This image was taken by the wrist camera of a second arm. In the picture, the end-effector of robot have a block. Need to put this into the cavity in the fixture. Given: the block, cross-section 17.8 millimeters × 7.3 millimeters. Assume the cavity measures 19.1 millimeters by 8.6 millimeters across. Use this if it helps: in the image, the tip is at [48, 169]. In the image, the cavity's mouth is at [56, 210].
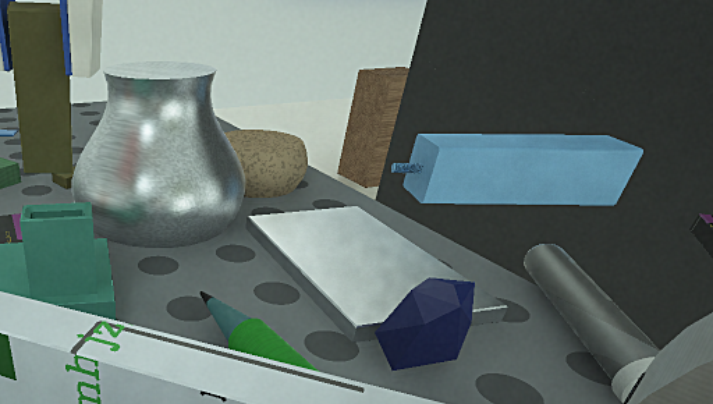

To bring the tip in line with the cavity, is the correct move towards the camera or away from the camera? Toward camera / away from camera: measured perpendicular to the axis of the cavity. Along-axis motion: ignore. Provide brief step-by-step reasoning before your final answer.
Tip at [48, 169], cavity at [56, 210]
Gap along the axis ≈ 9.7 mm
Pushed straight in, it lands at [51, 194]
Its miss has a component of 16.7 px away from the camera
Scale that way ≈ 0.98 px/mm
Offset = 16.7 / 0.98 = 17.0 mm
=> Towards
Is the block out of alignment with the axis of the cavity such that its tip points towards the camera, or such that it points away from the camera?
Away
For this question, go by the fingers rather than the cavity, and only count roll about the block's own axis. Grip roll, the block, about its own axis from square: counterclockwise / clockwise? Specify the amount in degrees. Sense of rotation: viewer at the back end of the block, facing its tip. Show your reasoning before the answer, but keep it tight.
Across its tip, its midline runs from [26, 169] to [70, 169]
Square in the fingers, that would run from [27, 165] to [69, 173]
So it's rolled about 20° counterclockwise
=> Counterclockwise, 20°
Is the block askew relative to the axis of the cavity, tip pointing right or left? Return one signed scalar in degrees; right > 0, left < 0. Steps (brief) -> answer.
Tip at [48, 169]
50 mm back along its center line: [38, 19]
If it were straight, that would be at [31, 13]
The difference has a component of 6.1 px right
At about 3.24 px/mm, that's 6.1 / 3.24 = 1.9 mm
Its back end leans asin(1.9 / 50) = 2° that way, so its tip points left
=> -2
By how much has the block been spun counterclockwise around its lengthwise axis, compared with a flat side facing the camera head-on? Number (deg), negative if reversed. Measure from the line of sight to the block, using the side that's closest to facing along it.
-3
